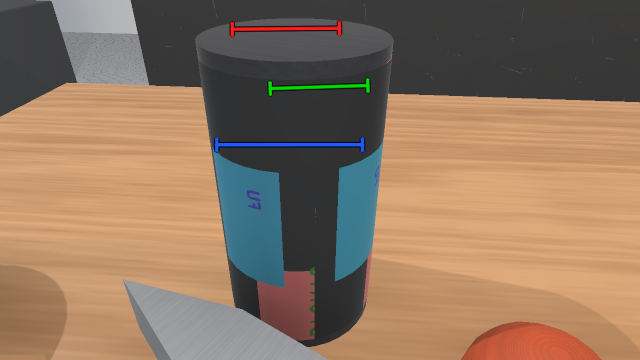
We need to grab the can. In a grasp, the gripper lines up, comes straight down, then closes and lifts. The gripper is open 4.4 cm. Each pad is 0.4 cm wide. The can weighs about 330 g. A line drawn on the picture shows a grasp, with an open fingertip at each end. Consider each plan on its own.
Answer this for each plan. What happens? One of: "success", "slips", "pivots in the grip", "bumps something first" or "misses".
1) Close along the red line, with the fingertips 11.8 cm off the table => slips
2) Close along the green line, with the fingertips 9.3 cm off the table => bumps something first
